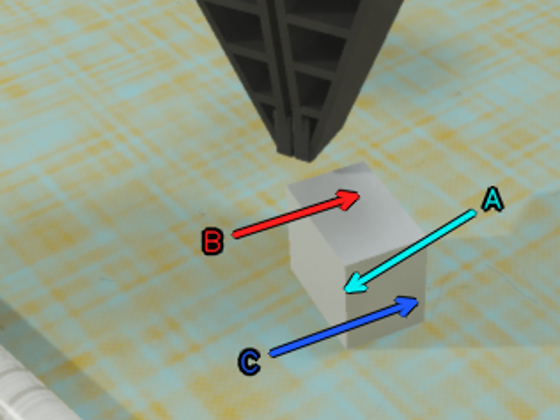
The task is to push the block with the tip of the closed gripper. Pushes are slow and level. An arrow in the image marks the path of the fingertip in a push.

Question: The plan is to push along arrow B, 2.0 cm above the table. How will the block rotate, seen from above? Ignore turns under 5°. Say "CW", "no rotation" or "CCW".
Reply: CW
